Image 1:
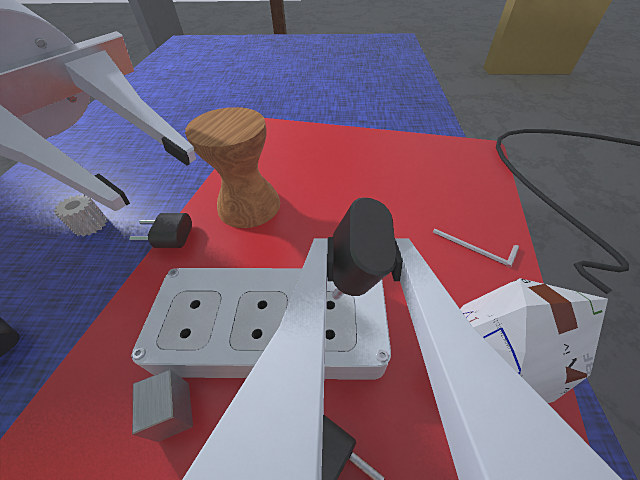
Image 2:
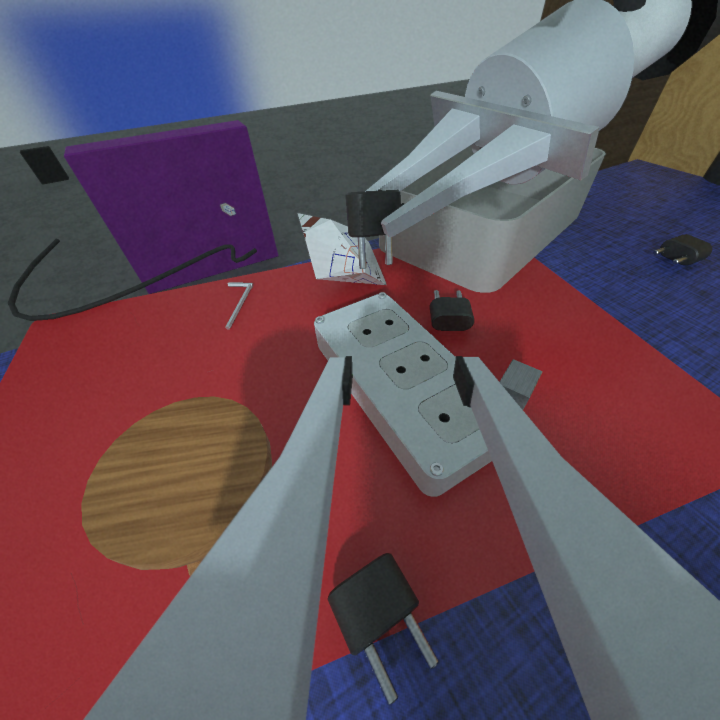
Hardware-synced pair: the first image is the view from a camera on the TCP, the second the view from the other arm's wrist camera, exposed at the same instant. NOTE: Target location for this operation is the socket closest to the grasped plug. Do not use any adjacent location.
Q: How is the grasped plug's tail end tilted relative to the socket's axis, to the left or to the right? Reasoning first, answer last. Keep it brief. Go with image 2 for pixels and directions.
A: Leading end at (376, 266)
30 mm back along its center line: (374, 213)
If it were straight, that would be at (375, 218)
The difference has a component of 1.8 px to the left
At about 1.76 px/mm, that's 1.8 / 1.76 = 1.0 mm
Its tail end leans asin(1.0 / 30) = 2° that way, so its leading end points to the right
So: left
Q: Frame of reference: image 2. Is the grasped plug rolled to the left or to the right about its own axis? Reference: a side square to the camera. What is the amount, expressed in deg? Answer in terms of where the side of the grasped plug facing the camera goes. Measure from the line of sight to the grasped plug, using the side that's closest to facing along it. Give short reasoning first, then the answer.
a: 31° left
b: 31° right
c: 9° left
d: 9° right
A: Across its leading end, its midline runs from (360, 269) to (391, 263)
Square to the camera, that would run from (357, 267) to (394, 265)
So it's rolled about 31° to the right
So: b
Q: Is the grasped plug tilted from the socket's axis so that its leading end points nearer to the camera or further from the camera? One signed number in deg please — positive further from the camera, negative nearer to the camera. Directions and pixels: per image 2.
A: -21
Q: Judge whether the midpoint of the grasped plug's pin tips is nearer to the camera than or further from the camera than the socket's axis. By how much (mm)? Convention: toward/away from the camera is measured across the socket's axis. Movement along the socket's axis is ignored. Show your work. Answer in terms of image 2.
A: Image 2: leading end at (376, 266), socket at (378, 327)
Image 1: leading end at (336, 276), socket at (329, 319)
Let g be the gap along the axis, d the offset away from image 2's camera, and s the offset to the right in image 2
s ≈ -1.1 mm
In image 2 it looks 37.5 mm out along the axis: 0.75 g + 0.66 d = 37.5
In image 1 it looks 19.6 mm out along the axis: 0.44 g - 0.5 d - 0.75 s = 19.6
Solving: g = 46.8 mm, d = 3.6 mm
So: further, 3.6 mm
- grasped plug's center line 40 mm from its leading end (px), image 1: (372, 234)
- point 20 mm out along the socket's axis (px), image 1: (329, 302)
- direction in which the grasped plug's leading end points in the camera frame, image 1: [-0.31, 0.48, 0.82]
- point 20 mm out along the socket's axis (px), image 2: (378, 304)
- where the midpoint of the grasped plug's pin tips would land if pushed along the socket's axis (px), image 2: (376, 323)
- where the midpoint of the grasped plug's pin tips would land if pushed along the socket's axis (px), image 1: (335, 320)
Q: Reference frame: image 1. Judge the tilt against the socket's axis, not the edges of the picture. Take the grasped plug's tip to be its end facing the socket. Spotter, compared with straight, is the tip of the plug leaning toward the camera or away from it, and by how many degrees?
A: Away from the camera, 10°
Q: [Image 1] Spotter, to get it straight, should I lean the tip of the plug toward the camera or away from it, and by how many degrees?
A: Toward the camera, 10°
